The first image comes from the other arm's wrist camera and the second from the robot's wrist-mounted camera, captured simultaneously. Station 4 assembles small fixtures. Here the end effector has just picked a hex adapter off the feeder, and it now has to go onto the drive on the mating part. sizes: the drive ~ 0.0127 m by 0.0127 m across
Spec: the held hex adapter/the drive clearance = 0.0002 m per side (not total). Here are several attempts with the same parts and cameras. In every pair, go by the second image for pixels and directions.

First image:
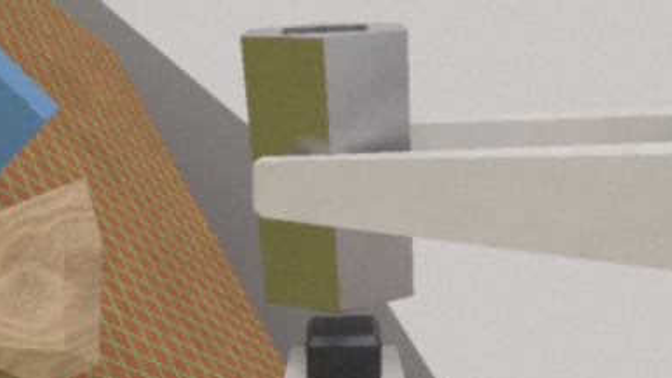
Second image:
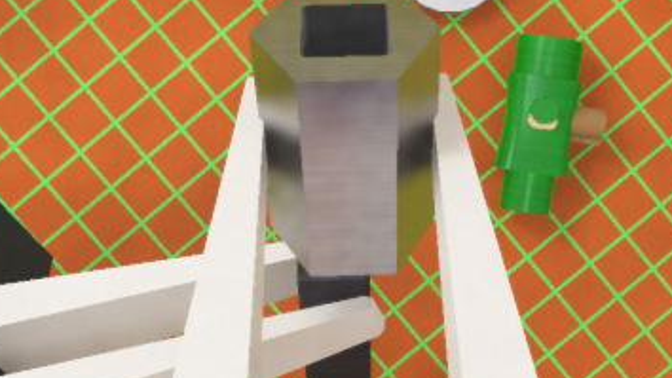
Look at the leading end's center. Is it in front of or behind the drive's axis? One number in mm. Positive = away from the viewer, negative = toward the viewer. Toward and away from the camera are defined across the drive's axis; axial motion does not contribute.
0
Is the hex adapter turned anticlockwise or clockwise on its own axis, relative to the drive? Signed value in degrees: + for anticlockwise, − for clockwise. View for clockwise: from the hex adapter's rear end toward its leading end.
0
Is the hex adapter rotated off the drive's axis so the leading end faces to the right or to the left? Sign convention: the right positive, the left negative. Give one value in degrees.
0
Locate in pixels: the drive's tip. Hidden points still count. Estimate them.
(332, 248)
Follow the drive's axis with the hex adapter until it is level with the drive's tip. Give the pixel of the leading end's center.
(353, 245)
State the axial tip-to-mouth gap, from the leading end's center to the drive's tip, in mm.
6 mm

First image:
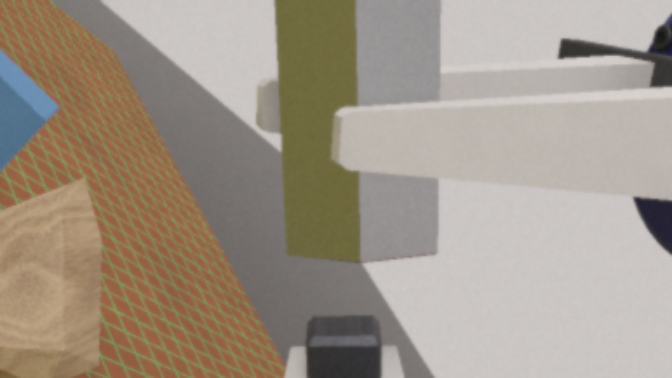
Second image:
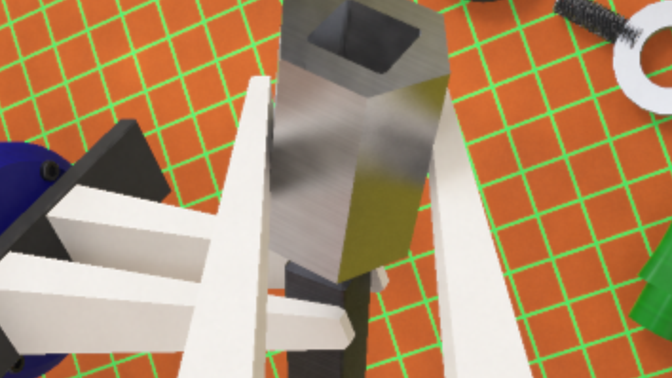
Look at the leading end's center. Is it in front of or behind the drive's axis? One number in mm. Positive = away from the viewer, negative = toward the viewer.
-5
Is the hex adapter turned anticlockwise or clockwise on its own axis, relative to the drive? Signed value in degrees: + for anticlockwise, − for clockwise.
-3
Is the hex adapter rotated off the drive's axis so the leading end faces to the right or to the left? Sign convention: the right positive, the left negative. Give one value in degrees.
-5
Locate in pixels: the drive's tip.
(329, 252)
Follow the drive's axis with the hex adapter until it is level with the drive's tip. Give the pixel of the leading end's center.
(335, 271)
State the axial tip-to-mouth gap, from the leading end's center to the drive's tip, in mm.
13 mm

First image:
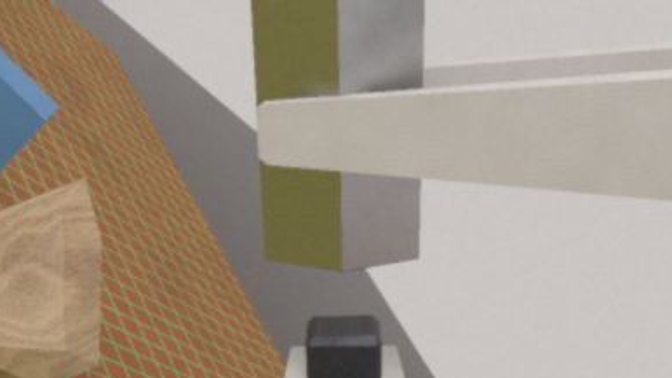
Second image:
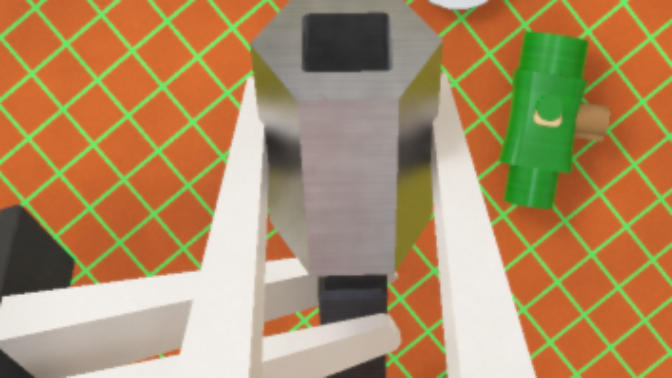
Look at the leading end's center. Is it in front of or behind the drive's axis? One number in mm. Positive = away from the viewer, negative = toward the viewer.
0
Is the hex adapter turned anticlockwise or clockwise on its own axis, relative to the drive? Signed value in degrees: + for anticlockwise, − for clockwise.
0
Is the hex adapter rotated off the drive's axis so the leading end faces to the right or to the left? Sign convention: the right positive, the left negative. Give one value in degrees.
0
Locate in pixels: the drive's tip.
(352, 267)
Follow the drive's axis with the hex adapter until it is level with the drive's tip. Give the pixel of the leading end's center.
(352, 267)
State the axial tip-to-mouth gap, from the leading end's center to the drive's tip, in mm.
13 mm

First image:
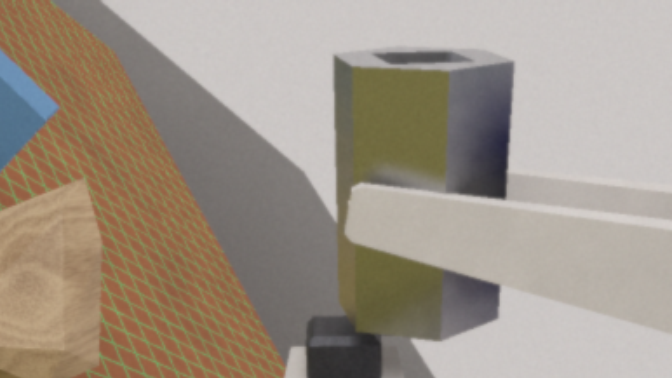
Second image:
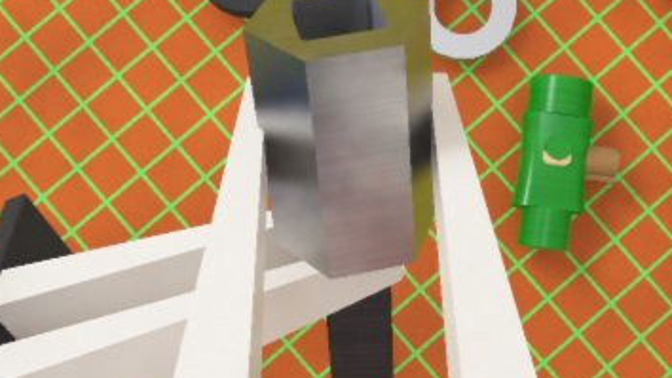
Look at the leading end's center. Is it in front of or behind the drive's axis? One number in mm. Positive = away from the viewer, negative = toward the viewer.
-13
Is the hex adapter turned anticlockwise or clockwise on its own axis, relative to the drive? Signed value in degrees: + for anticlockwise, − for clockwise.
11
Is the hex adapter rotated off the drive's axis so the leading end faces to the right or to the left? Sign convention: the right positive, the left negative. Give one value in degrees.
2
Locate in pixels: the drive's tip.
(352, 192)
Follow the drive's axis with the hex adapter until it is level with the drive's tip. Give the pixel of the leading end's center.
(357, 236)
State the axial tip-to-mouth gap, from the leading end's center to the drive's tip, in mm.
2 mm
